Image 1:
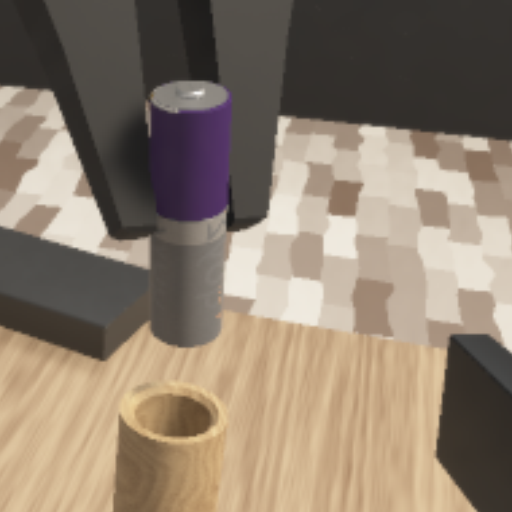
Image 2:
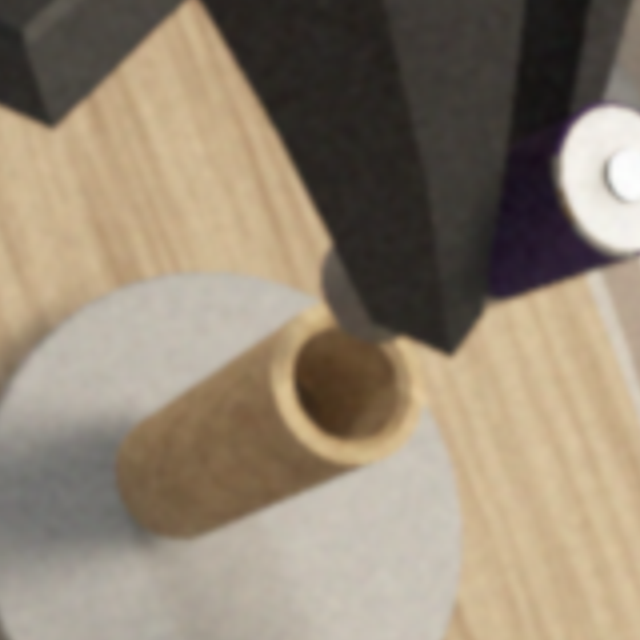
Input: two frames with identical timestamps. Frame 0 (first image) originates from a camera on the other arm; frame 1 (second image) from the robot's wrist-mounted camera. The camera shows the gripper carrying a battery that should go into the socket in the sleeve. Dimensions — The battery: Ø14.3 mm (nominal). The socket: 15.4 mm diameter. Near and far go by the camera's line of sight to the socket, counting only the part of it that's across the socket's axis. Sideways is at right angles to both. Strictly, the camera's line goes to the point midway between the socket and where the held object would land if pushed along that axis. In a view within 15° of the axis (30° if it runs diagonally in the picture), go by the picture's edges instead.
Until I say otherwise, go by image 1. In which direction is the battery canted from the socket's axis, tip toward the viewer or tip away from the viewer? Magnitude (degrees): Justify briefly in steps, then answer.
If it were straight, the battery would be seen about 60° from end-on
It's seen about 54° from end-on
Its rear end leans 60 - 54 = 6° toward the viewer, so its tip points away from the viewer
Answer: away, 6 degrees
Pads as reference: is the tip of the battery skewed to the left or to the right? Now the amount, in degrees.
right, 5 degrees
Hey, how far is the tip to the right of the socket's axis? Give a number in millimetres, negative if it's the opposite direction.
0.7
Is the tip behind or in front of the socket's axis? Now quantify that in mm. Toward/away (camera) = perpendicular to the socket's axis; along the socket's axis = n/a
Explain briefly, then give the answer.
Image 1: tip at (185, 327), socket at (173, 410)
Image 2: tip at (373, 285), socket at (350, 381)
Let g be the gap along the axis, d the offset away from image 1's camera, and s the offset to the right in image 1
s ≈ 0.7 mm
In image 1 it looks 16.6 mm out along the axis: 0.82 g + 0.57 d = 16.6
In image 2 it looks -8.7 mm across the axis (down is positive): -1.0 d + 0.03 s = -8.7
Solving: g = 14.2 mm, d = 8.7 mm
Answer: behind, 8.7 mm
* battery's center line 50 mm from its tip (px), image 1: (190, 94)
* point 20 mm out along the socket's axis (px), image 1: (182, 323)
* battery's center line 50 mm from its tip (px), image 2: (622, 178)
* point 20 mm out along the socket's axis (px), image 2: (427, 339)
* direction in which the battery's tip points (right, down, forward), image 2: [-0.51, 0.10, 0.85]
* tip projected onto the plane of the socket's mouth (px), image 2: (322, 318)
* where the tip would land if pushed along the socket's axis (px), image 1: (179, 386)
